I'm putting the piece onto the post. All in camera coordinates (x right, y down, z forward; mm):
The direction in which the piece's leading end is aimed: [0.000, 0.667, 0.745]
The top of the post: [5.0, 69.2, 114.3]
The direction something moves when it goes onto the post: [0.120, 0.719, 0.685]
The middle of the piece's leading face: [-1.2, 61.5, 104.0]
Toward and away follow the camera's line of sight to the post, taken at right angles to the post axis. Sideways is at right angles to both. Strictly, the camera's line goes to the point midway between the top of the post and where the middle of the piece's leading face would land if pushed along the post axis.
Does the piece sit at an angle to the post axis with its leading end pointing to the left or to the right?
Left
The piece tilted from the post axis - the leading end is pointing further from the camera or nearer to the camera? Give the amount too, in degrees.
7° further
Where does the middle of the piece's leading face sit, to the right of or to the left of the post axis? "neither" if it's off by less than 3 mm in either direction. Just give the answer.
Left
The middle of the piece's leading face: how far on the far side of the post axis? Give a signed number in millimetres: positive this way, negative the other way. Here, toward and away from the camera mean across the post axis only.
-0.4
